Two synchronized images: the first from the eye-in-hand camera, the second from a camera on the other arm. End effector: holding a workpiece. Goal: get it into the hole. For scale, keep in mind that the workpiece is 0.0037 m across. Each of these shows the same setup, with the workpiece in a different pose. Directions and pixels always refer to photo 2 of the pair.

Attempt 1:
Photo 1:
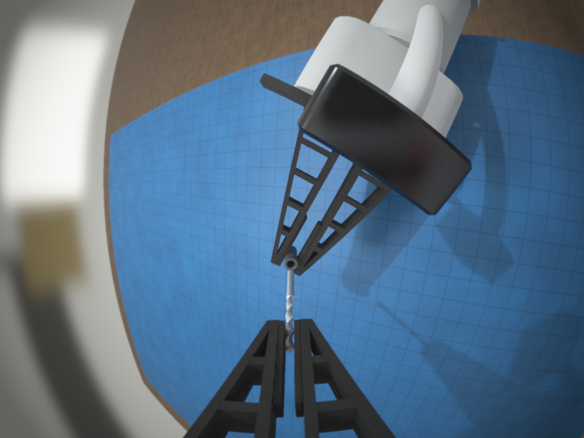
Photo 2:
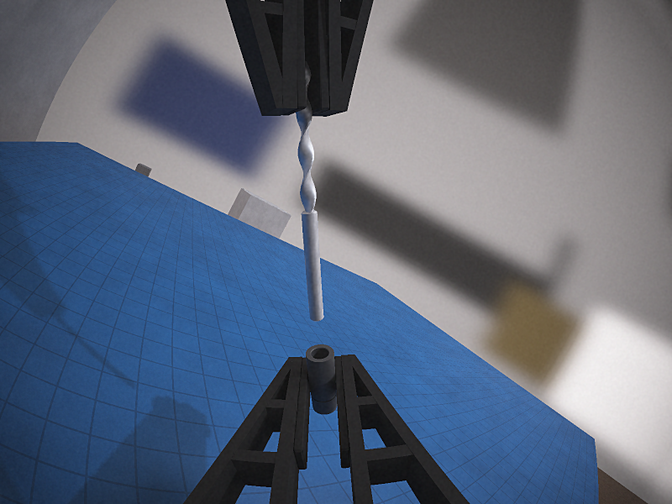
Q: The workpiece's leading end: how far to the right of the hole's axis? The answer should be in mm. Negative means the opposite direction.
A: 0.0

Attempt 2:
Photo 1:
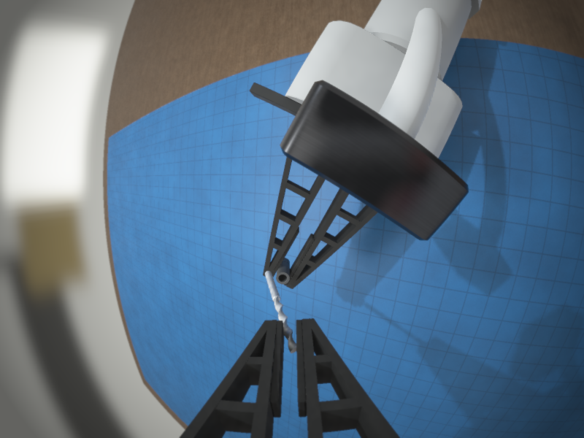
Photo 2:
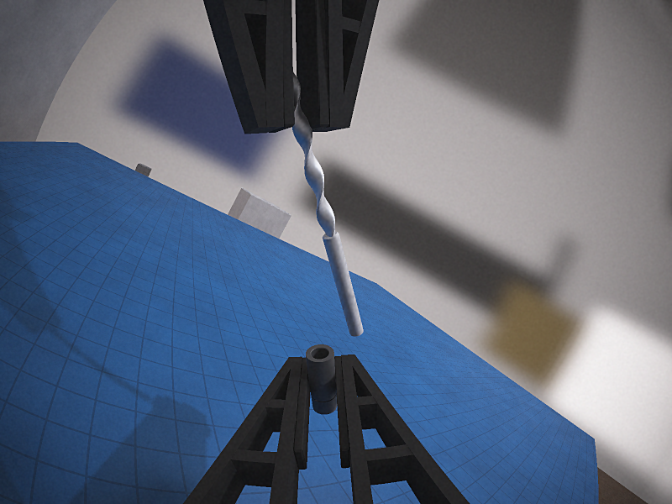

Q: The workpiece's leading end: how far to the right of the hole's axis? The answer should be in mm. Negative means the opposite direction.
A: 10.3

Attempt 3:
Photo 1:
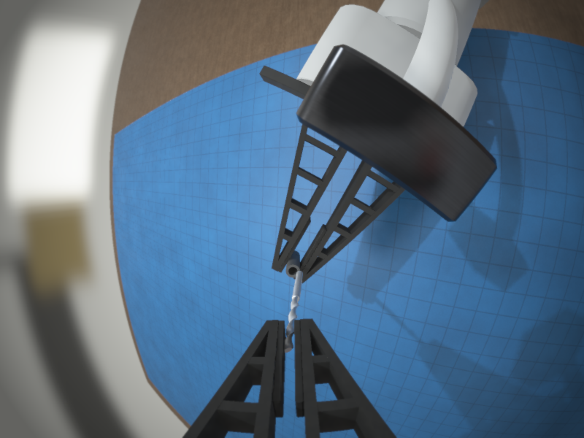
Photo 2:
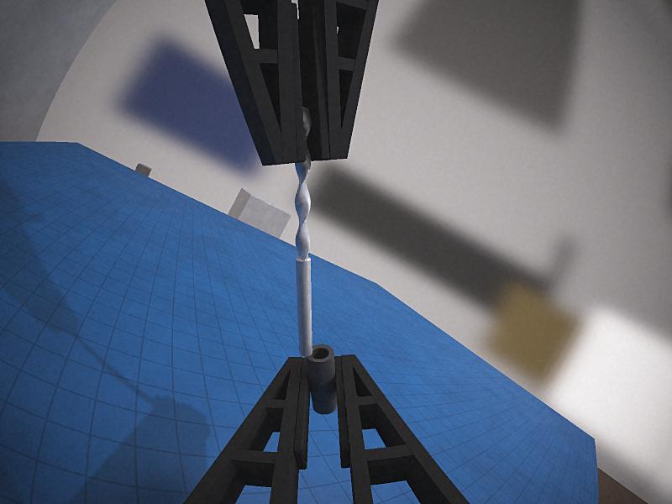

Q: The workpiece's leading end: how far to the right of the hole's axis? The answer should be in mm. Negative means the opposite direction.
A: -3.9

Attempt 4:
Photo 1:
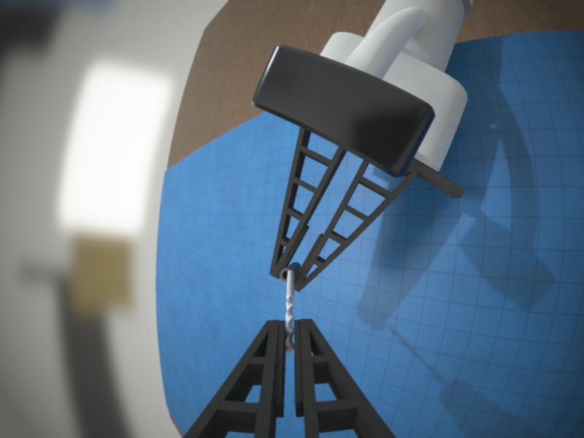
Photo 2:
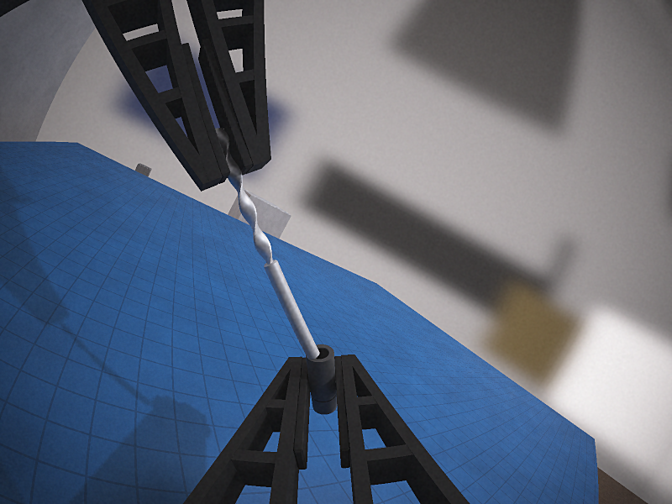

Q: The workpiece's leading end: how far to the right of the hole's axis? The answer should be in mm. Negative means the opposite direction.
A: -1.7

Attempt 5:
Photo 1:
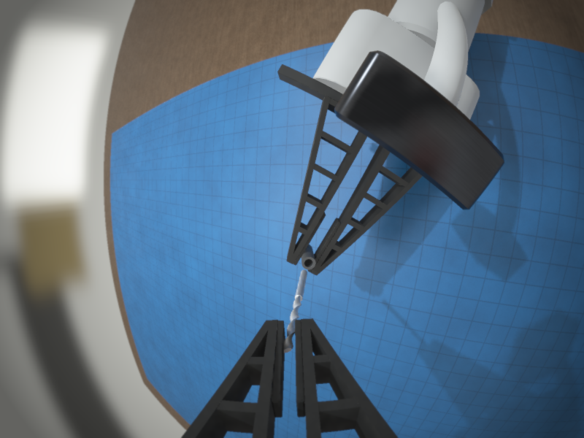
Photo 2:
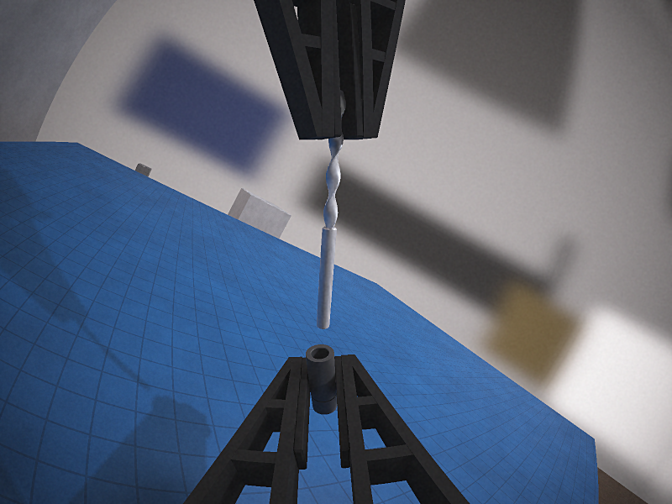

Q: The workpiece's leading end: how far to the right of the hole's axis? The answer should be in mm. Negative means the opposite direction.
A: 1.5

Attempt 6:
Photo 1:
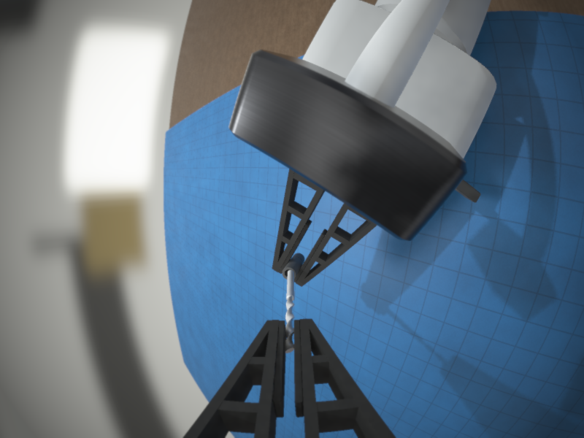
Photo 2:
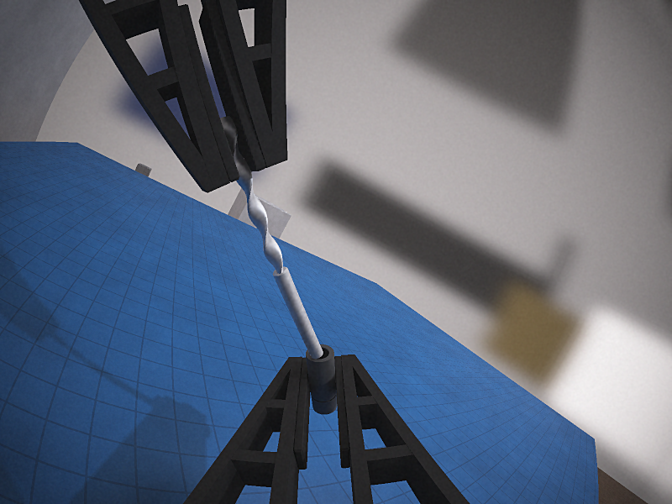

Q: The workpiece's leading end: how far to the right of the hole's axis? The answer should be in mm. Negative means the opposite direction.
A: -0.8
